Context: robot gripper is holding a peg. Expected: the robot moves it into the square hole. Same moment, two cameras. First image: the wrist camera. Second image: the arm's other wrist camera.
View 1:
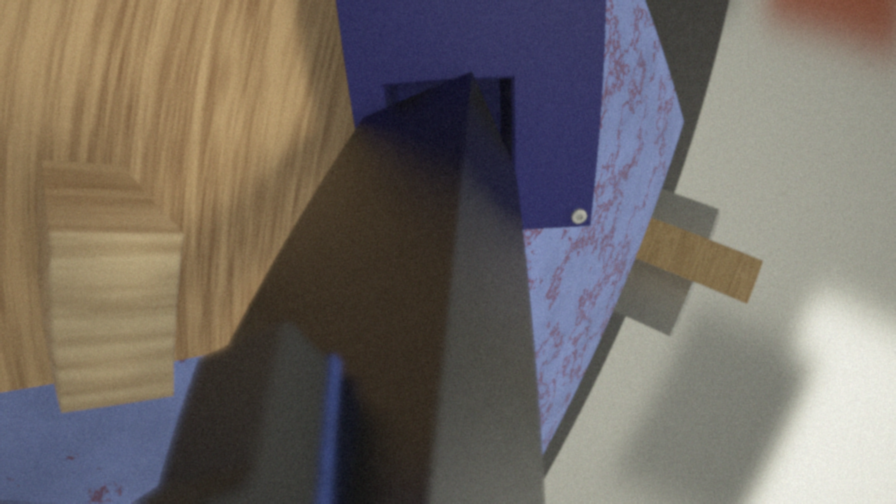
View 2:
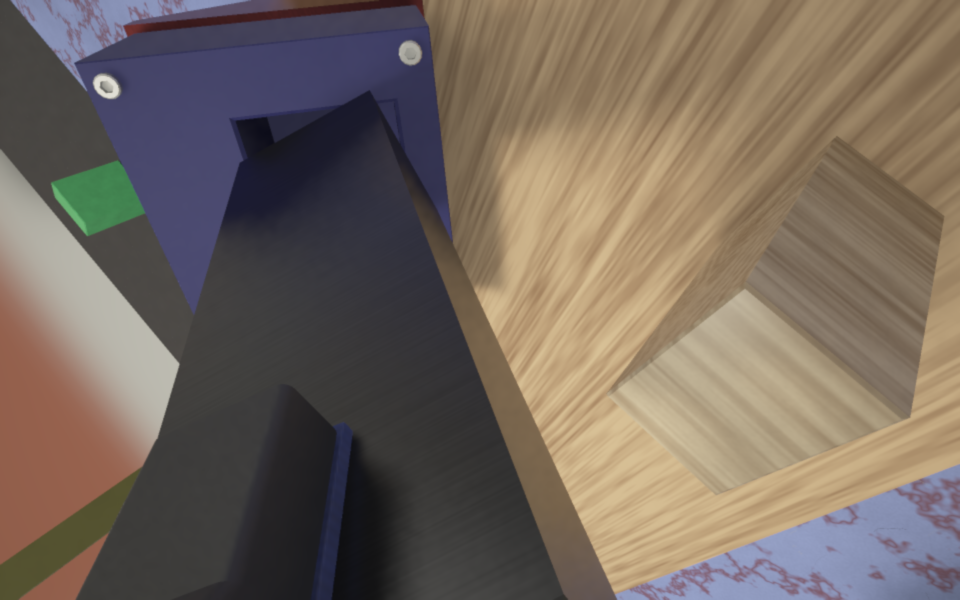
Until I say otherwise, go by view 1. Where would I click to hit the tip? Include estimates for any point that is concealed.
(441, 144)

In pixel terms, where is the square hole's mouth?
(451, 140)

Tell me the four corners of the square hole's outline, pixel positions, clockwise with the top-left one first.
(383, 87), (511, 78), (512, 190), (397, 197)

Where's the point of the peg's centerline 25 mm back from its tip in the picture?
(434, 178)

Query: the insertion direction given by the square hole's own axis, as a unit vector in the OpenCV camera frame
[-0.01, -0.58, 0.81]

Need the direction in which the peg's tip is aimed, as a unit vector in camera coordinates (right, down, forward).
[0.07, -0.59, 0.80]

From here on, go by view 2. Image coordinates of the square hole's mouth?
(333, 185)

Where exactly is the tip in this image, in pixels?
(345, 186)

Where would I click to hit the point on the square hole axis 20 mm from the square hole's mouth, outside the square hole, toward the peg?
(329, 216)

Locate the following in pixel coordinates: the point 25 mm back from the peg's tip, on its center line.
(350, 225)

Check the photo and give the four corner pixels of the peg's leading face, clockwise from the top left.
(247, 162), (367, 95), (431, 206), (326, 263)

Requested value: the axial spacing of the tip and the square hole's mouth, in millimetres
2 mm

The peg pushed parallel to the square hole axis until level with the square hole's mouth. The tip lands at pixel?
(345, 183)

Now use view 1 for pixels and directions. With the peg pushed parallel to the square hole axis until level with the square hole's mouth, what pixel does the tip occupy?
(441, 141)

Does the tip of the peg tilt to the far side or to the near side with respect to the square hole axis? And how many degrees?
0°

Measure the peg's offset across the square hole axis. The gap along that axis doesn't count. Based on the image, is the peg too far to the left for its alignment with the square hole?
Yes

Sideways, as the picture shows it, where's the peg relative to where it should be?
Too far left

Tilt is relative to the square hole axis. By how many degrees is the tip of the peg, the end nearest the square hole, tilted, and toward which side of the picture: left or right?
5° to the right

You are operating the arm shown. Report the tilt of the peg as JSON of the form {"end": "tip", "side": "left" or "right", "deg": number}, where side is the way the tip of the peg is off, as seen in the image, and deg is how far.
{"end": "tip", "side": "right", "deg": 5}

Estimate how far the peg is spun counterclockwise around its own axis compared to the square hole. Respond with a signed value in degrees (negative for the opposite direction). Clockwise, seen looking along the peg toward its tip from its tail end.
+20

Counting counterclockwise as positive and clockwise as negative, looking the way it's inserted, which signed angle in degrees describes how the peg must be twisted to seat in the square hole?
-20°

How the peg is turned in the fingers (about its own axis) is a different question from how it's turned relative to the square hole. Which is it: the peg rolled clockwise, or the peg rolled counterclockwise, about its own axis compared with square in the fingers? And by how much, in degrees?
Clockwise, 1°
